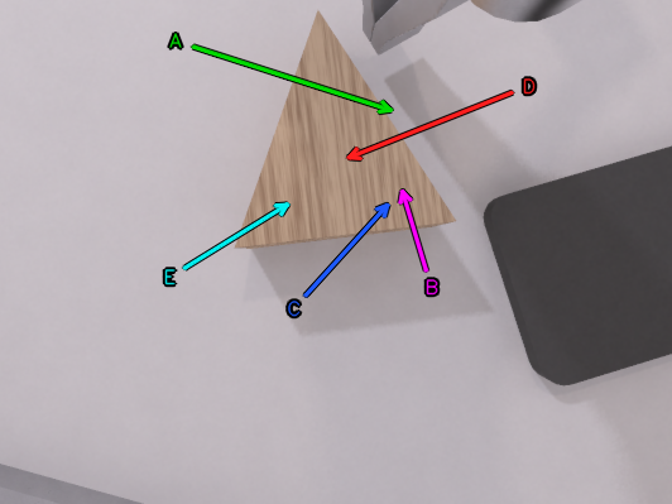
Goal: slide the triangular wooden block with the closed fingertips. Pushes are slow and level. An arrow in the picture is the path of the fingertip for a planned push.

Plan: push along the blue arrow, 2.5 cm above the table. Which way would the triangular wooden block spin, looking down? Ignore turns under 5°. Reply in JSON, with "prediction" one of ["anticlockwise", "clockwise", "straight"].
{"prediction": "anticlockwise"}
